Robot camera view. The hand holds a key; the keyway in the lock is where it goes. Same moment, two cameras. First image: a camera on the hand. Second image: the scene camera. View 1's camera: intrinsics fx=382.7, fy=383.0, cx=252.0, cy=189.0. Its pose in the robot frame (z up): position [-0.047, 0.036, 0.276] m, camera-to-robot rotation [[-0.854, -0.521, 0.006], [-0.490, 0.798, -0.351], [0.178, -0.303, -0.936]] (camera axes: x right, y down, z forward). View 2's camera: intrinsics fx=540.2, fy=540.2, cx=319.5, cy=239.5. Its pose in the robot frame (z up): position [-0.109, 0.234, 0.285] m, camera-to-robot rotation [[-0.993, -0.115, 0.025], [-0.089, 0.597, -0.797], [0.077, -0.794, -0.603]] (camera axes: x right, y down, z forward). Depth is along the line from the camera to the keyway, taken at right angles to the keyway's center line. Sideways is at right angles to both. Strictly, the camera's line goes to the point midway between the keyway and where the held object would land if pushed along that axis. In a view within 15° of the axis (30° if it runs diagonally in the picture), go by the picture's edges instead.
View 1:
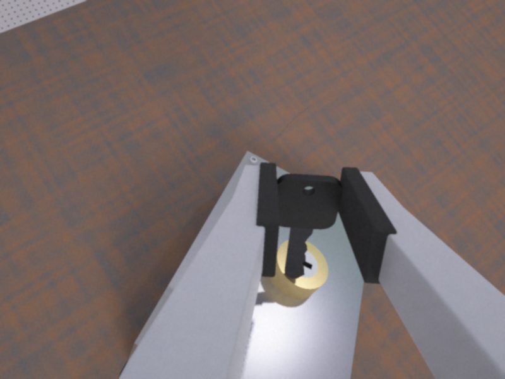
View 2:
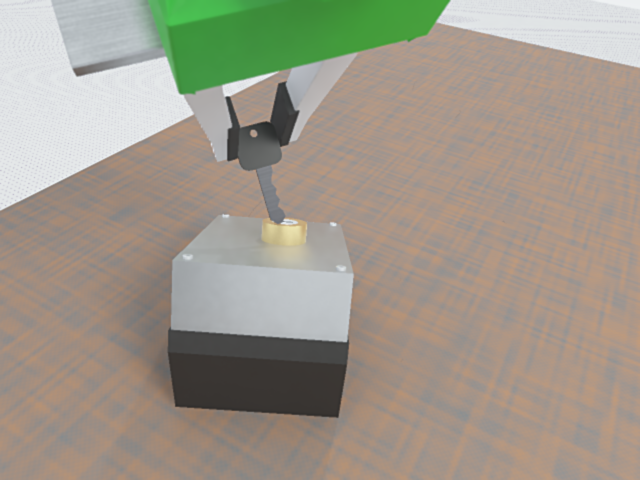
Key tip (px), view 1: x=293, y=276
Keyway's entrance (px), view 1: x=303, y=262
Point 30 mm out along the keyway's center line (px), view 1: x=337, y=224
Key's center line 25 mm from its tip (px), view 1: x=300, y=236
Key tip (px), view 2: x=279, y=223
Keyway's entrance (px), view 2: x=284, y=221
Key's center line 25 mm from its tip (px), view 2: x=266, y=178
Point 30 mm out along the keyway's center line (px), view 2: x=288, y=167
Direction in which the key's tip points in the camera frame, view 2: [0.26, 0.95, 0.19]
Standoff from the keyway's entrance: 0.7 mm
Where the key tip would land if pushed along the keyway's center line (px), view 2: x=279, y=224
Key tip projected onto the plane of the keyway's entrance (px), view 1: x=293, y=277
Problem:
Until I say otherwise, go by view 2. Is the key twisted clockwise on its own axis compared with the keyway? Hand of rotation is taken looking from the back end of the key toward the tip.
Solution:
No
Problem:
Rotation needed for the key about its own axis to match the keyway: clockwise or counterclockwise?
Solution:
Clockwise
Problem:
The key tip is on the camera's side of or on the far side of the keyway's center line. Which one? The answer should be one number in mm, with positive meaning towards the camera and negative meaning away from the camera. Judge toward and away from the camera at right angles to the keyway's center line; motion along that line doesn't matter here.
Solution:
9.2
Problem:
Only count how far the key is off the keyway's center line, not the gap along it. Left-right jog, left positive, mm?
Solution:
-2.8 mm
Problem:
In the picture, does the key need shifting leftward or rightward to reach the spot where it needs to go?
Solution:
It needs shifting rightward.
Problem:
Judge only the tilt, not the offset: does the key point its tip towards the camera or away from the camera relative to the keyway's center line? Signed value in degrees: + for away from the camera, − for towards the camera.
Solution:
-2
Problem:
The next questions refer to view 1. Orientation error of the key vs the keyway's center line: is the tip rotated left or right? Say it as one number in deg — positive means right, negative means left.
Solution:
19
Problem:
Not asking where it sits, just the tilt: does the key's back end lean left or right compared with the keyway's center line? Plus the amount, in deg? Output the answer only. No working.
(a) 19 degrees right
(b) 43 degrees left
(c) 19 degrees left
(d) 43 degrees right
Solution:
c
